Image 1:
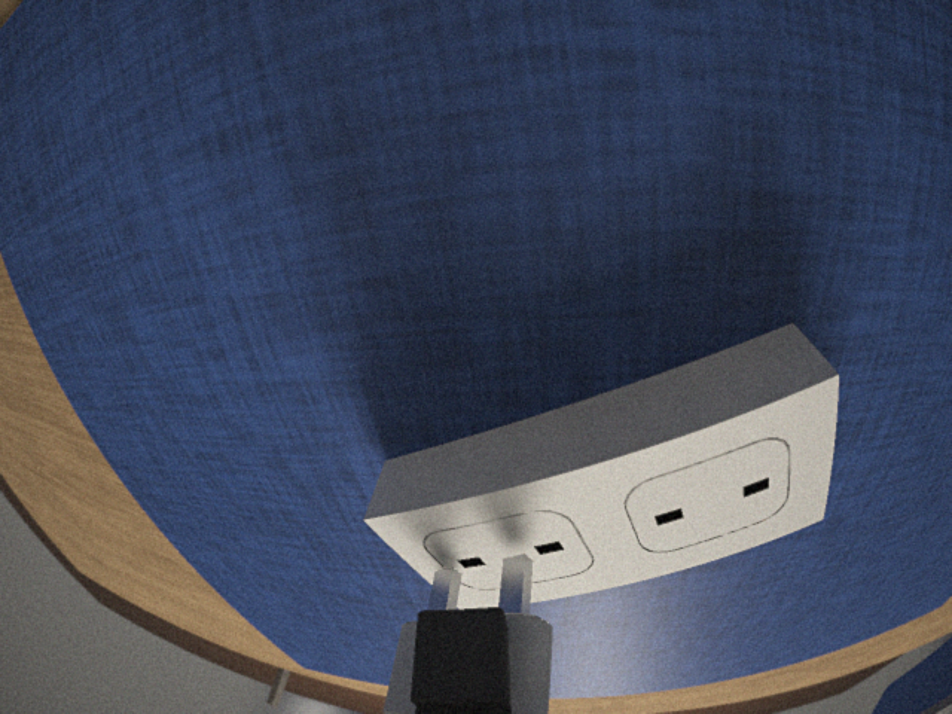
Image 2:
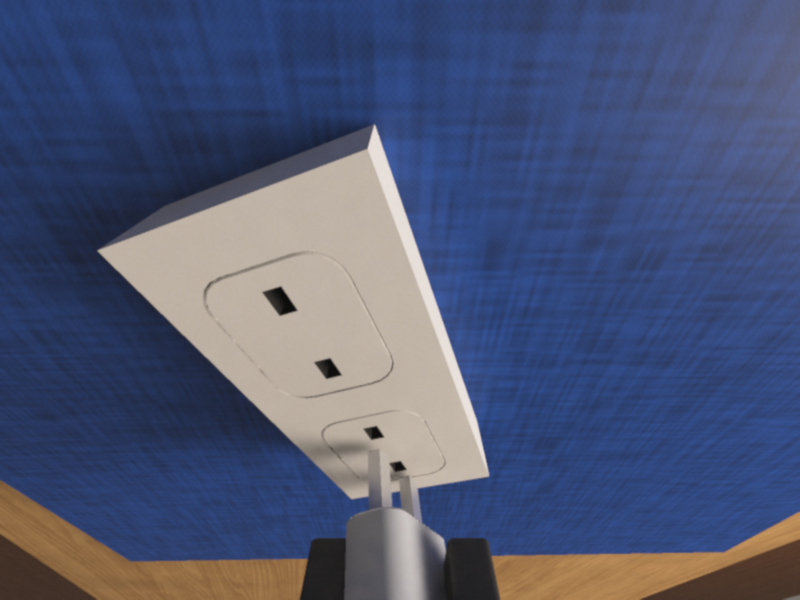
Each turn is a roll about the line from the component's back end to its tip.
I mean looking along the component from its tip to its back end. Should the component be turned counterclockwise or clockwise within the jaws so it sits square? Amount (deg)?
counterclockwise, 25°

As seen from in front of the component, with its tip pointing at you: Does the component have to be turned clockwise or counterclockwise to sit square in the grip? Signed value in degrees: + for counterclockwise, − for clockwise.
+25

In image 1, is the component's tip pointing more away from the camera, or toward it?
away
